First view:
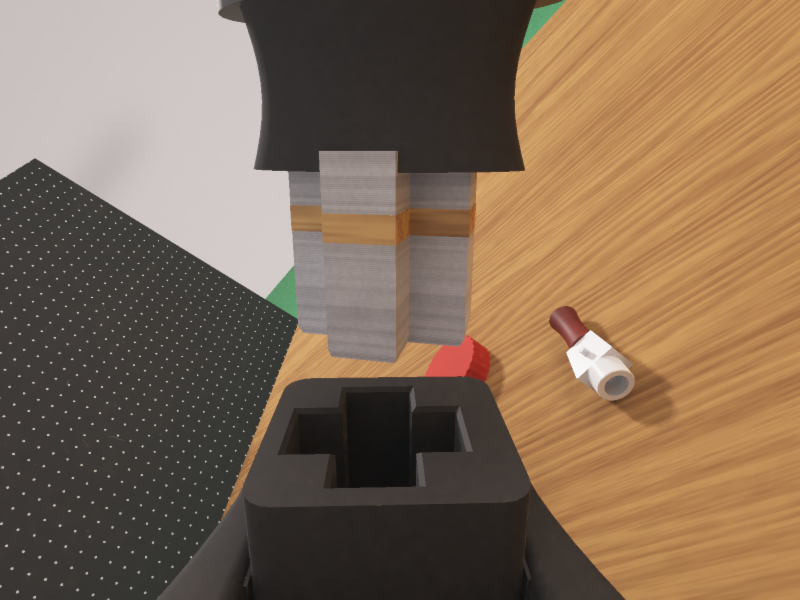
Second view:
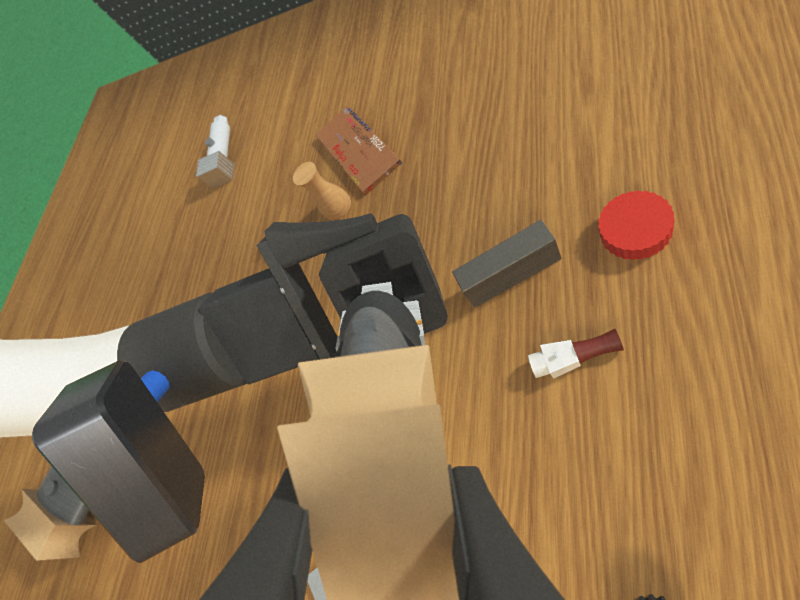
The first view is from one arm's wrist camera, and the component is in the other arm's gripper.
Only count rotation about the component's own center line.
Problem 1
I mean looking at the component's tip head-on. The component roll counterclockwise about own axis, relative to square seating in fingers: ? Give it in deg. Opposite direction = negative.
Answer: -9
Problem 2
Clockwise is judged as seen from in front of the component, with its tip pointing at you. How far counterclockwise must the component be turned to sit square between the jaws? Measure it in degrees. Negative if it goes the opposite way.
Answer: 9
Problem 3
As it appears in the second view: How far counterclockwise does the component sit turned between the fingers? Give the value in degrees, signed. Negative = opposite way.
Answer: 9
